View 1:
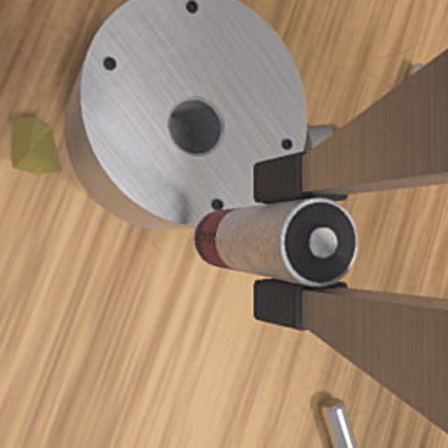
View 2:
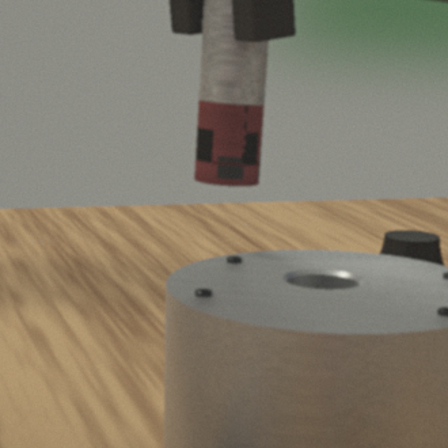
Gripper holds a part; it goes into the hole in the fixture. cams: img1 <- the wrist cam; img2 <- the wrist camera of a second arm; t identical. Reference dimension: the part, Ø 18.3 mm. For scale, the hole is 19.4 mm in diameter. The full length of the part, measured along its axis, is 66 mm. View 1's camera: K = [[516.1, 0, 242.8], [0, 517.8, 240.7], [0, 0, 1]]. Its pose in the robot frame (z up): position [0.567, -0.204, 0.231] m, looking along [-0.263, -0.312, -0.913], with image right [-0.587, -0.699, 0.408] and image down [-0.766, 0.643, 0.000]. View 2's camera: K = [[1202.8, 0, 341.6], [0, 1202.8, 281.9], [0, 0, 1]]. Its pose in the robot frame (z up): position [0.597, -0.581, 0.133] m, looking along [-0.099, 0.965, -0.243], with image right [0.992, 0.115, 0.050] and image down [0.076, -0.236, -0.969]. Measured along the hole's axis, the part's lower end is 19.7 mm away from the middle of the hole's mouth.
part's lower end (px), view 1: (221, 238)
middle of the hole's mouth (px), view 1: (196, 126)
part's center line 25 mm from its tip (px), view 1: (249, 239)
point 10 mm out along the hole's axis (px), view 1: (206, 120)
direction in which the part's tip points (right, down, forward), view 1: [-0.35, -0.02, 0.94]
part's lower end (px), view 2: (226, 182)
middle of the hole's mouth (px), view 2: (323, 279)
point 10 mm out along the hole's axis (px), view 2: (324, 242)
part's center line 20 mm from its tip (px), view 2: (231, 111)
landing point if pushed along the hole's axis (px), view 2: (224, 250)
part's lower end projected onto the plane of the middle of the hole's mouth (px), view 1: (201, 238)
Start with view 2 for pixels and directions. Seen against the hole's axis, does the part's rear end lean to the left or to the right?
right
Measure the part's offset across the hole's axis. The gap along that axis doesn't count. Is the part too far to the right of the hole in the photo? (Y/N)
N
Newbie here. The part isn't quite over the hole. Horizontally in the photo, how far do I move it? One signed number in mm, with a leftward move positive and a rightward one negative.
-27.2 mm
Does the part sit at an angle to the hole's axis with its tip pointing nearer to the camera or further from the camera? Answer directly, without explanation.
nearer
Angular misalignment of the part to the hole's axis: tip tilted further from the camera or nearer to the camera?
nearer
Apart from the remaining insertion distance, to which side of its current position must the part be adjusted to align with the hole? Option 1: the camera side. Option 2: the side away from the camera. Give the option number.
1
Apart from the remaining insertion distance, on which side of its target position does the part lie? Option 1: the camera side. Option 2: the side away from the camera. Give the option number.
2
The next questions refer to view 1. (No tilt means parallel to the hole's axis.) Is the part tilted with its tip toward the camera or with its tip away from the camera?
It's tilted 3.5° with its tip away from the camera.
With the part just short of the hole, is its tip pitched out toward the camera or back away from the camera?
Back away from the camera
